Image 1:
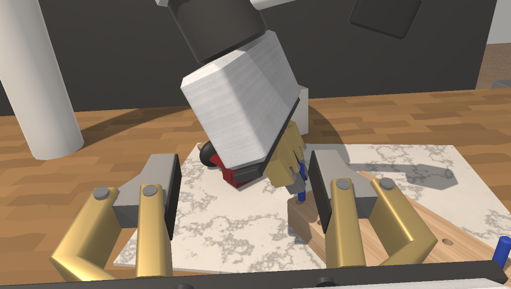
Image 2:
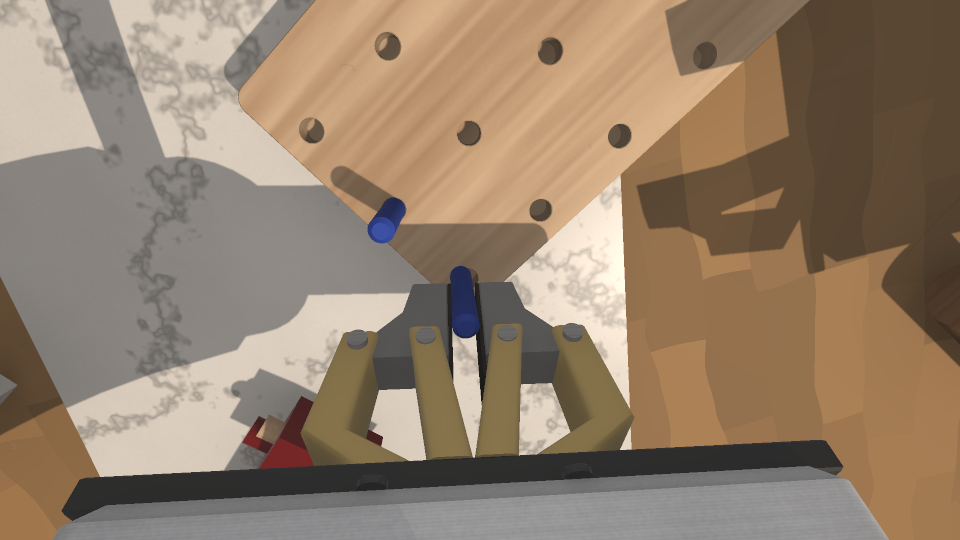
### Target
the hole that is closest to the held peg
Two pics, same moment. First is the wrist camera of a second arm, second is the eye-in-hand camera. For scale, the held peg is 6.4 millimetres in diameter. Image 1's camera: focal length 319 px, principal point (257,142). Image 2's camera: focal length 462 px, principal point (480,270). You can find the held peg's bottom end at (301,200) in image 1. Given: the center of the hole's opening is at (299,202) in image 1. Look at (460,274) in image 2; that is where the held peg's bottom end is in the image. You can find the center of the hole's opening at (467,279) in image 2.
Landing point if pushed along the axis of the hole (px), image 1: (301,200)
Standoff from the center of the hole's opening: 0.04 cm
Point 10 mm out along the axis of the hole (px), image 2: (468,290)
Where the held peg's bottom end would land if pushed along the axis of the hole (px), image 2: (460,274)
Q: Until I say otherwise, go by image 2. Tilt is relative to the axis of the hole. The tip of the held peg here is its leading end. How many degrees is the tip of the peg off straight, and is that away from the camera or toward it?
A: 2°, toward the camera
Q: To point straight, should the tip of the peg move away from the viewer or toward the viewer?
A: away
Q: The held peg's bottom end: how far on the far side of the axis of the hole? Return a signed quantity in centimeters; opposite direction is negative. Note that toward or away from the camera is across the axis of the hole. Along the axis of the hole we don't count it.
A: -0.18
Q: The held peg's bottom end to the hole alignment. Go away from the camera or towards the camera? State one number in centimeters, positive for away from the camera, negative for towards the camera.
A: 0.18
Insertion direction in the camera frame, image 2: [-0.06, -0.31, 0.95]
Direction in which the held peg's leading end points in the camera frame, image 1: [0.10, 0.89, 0.45]
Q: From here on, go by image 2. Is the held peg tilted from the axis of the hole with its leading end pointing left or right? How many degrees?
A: Left, 1°
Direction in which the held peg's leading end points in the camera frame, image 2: [-0.08, -0.34, 0.94]
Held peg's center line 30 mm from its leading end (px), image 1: (300,170)
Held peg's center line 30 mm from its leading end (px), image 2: (465,317)
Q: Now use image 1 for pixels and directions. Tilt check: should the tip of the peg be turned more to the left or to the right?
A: left
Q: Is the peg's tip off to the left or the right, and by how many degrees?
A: The right, 2°
